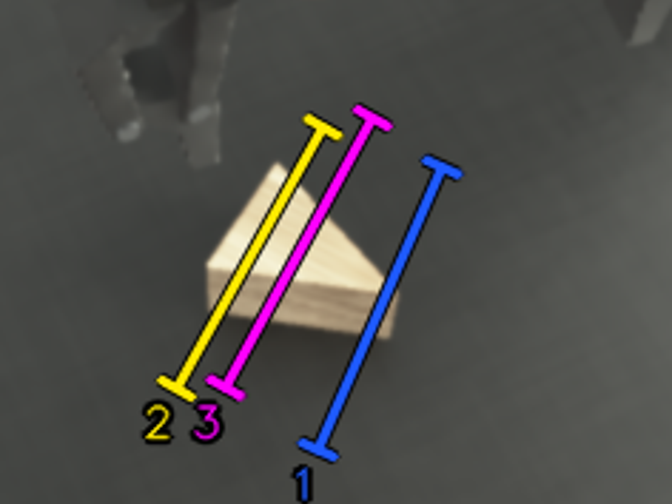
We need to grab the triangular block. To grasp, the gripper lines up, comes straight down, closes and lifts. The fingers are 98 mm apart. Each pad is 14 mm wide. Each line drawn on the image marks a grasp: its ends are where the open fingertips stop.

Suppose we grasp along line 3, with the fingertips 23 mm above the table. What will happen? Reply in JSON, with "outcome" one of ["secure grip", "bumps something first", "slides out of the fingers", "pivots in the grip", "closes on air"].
{"outcome": "secure grip"}
